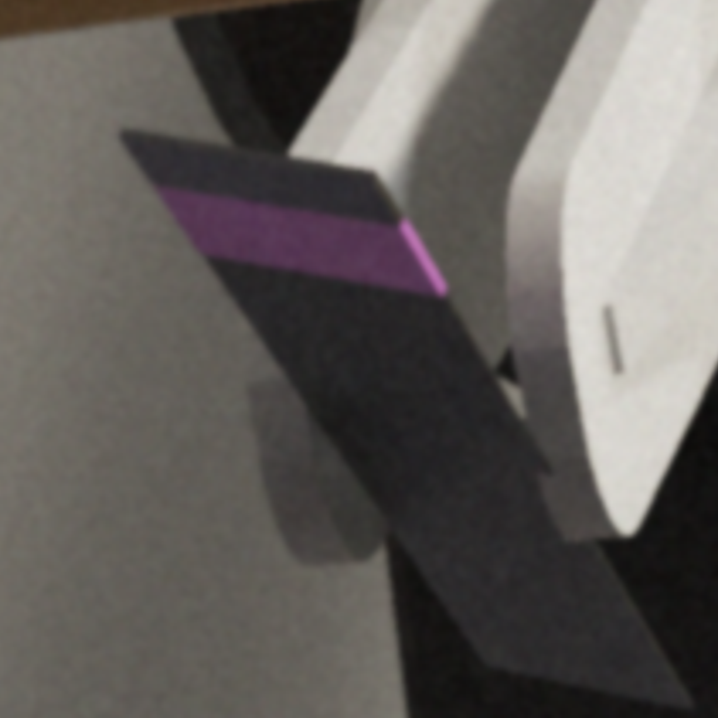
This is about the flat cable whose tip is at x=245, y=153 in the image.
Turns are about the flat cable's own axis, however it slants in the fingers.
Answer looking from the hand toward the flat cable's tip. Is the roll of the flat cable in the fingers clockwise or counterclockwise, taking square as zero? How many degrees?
counterclockwise, 17°
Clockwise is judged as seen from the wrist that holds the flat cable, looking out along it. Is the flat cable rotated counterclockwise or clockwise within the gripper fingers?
counterclockwise
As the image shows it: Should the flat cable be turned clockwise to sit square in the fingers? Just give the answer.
no
